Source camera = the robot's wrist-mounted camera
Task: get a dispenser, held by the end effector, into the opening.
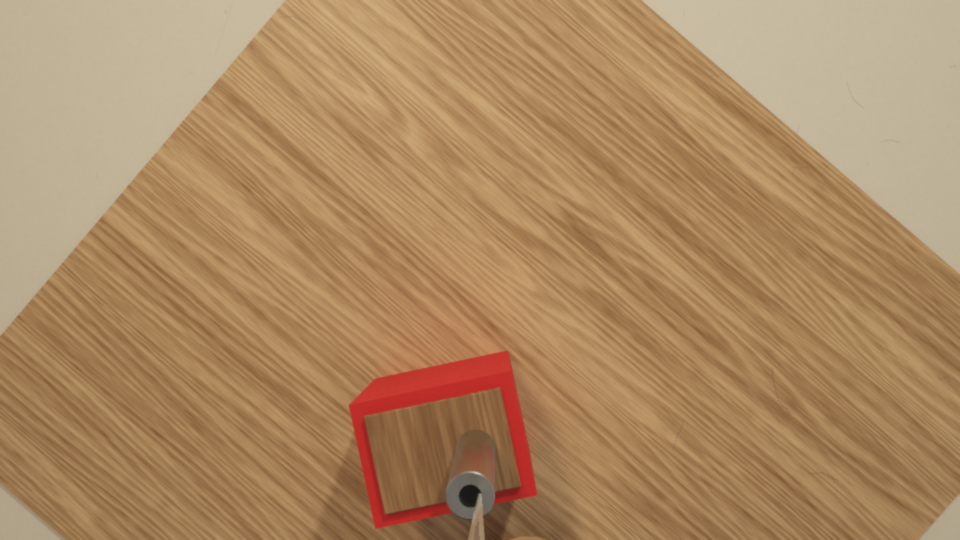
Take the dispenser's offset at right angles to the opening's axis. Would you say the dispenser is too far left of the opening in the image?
No

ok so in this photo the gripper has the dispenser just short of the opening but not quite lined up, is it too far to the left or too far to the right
too far to the right

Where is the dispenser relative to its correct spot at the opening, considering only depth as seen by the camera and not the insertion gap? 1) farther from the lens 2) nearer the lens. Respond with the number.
2

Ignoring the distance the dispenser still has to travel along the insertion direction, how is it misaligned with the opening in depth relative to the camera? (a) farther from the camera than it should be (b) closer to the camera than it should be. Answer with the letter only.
b

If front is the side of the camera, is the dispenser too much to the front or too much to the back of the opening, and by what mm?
Too much to the front, 0.9 mm.
